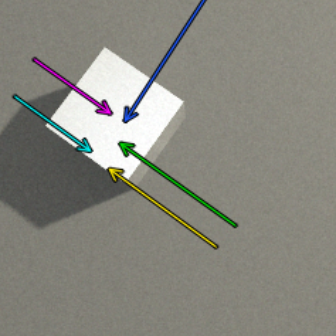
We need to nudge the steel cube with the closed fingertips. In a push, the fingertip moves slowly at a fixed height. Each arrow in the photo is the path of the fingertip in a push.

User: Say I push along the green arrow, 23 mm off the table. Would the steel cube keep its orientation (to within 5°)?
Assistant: No.
